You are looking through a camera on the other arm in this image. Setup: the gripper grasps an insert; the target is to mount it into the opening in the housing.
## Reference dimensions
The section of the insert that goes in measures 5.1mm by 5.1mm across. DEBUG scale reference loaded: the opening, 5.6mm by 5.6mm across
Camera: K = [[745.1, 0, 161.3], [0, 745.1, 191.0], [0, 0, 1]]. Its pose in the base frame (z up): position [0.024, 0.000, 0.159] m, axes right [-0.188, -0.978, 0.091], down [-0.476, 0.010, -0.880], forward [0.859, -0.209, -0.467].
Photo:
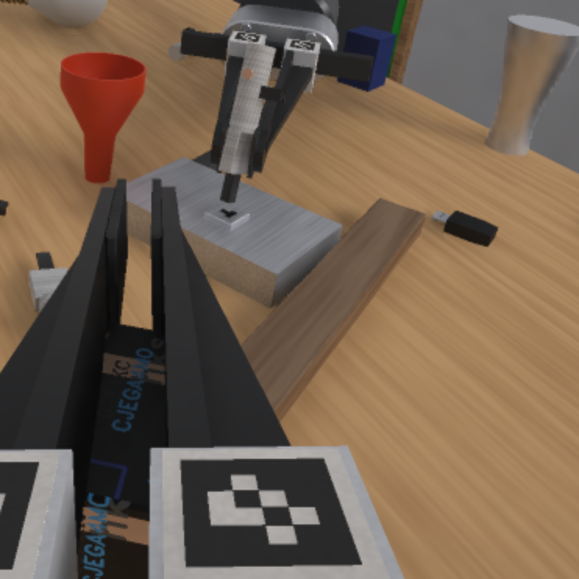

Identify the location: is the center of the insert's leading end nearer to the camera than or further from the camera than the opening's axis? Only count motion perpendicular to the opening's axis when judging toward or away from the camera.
further
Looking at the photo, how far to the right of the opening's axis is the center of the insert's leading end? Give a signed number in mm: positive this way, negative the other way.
-1.1
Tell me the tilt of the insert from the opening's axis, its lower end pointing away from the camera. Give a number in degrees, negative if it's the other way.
-21
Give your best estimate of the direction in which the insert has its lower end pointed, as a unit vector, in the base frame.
[-0.31, 0.19, -0.93]
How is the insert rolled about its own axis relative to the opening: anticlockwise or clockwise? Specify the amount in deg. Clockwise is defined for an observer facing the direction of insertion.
Hard to tell from this view: somewhere between 17 degrees clockwise and 38 degrees anticlockwise. A closer look or another angle would help.
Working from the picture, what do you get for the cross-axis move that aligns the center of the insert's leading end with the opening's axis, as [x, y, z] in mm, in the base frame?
[-2.4, -0.3, 0.0]
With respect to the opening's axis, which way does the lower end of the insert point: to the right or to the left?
left
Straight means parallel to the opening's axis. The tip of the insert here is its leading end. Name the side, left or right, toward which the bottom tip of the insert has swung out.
left
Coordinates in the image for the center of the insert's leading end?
(226, 201)
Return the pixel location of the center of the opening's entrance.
(227, 212)
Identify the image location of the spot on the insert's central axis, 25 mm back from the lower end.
(240, 139)
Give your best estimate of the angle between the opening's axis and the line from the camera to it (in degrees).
61
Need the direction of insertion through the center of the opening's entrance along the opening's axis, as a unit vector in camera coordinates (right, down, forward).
[-0.09, 0.88, 0.47]
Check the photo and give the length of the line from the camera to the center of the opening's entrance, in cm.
29.3 cm
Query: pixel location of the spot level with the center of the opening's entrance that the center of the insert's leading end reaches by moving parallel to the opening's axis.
(224, 209)
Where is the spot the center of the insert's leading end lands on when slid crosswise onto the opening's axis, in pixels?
(228, 204)
